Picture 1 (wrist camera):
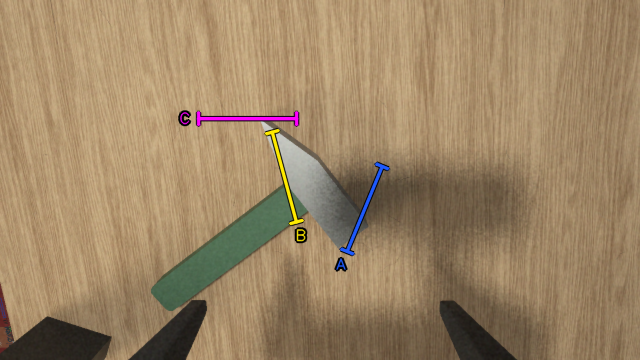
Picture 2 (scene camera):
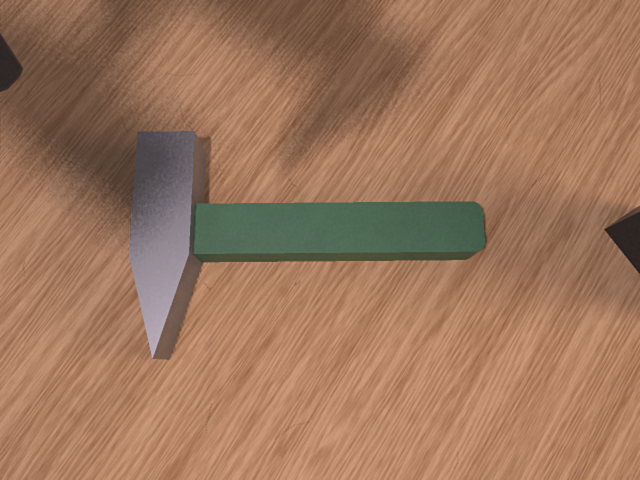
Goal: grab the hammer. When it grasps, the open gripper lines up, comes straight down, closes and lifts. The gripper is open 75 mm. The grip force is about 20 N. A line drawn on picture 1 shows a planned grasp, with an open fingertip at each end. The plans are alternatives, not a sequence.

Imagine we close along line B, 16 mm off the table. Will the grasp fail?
Yes

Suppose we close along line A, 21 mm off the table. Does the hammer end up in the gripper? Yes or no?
No
